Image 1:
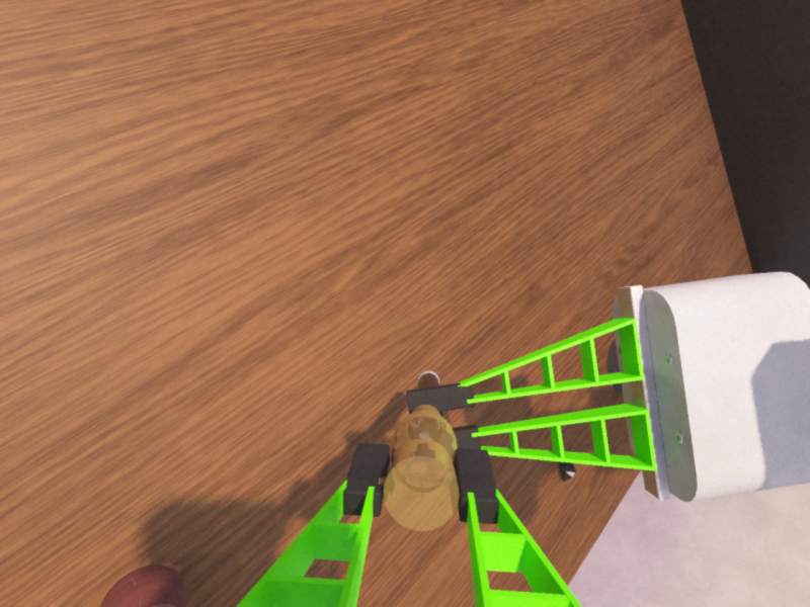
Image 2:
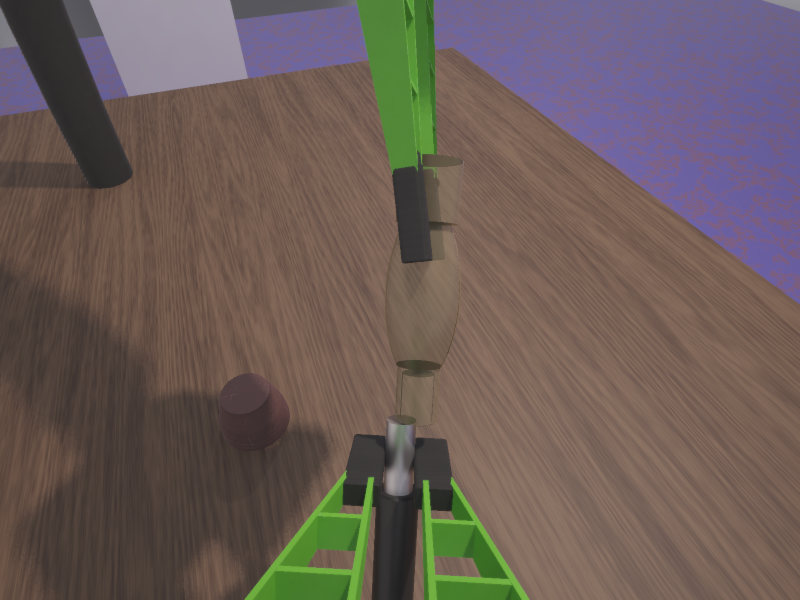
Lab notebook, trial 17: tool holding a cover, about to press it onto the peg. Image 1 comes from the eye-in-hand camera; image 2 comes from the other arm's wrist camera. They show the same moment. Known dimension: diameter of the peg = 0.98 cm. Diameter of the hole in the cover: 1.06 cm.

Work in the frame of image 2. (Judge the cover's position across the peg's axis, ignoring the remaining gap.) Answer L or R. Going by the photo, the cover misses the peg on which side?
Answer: R
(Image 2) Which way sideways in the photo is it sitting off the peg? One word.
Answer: right
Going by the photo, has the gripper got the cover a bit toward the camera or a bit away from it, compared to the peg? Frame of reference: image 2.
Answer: A bit away from the camera, 0.8 mm.
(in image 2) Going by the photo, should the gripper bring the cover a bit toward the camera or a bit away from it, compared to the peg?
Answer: A bit toward the camera, 0.8 mm.
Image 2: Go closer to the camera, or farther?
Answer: Closer.
